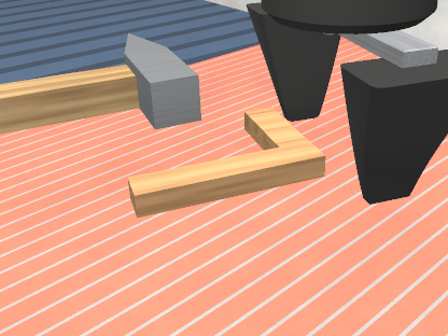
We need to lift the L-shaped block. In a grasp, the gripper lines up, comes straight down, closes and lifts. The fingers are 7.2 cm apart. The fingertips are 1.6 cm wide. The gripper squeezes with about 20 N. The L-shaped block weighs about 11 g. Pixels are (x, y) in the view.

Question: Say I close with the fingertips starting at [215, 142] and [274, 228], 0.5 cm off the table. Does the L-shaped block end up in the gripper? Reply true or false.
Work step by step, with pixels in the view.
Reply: Way in: clear.
The fingers overlap it by 0.6 cm from their tips.
Width at the pads: 1.4 cm
Once gripped, the pads press on it head-on.
Weight: about 11 g
Center of mass: [246, 160], 1.2 cm horizontally from the middle of where it's gripped
The pads can hold that.
Answer: true
